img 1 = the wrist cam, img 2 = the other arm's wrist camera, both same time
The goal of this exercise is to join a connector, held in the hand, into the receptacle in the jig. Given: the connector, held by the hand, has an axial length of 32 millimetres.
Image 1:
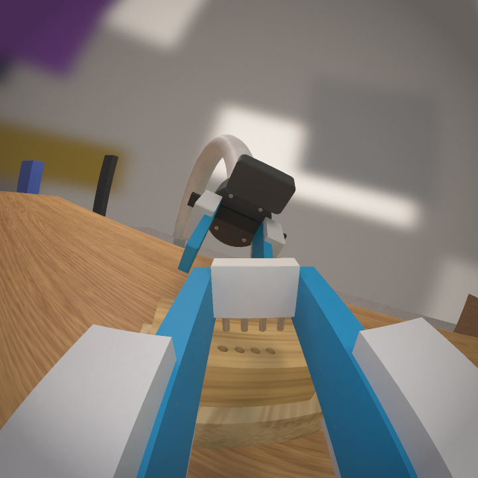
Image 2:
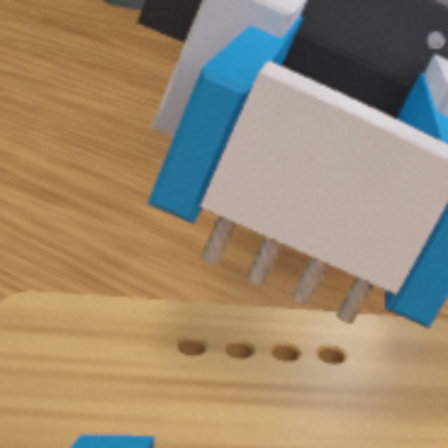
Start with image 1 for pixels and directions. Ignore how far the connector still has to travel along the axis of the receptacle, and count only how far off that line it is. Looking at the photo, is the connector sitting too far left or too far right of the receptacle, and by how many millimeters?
Too far left, 0.7 mm

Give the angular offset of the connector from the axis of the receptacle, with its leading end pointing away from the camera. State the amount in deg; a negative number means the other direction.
+10

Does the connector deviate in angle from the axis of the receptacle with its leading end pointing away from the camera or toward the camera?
away

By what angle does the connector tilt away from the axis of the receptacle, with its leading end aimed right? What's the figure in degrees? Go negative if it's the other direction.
+13

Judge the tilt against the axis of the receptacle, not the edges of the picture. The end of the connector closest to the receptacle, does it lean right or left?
It leans right.

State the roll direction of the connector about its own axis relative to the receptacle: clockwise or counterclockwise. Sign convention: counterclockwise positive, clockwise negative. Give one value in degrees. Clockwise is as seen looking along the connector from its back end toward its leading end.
-13

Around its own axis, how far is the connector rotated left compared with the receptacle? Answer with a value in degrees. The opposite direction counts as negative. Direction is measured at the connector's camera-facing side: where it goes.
+13

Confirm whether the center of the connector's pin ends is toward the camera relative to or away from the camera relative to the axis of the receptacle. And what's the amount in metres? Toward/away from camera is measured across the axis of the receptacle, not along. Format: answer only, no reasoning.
0.0010 m toward

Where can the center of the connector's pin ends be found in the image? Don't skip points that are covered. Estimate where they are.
(253, 329)

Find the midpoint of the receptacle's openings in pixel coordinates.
(248, 349)

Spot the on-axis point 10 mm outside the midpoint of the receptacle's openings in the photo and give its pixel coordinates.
(253, 333)

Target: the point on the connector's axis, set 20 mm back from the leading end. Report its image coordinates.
(254, 290)

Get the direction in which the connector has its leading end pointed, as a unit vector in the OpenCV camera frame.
[0.01, 0.97, 0.23]

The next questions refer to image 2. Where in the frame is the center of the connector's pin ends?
(278, 289)

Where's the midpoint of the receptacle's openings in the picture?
(262, 350)

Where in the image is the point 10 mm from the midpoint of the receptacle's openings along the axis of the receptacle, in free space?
(270, 301)

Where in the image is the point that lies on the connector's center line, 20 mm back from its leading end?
(330, 182)

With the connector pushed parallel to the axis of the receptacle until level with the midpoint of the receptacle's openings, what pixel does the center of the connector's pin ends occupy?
(268, 348)

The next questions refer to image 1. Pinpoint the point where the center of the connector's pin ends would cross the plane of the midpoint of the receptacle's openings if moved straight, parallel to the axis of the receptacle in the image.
(246, 350)

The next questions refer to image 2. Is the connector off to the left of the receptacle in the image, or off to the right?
It's off to the right.

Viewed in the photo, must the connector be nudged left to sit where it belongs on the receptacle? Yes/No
Yes

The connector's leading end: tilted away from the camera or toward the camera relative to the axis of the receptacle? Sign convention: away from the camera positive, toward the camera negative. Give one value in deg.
-6
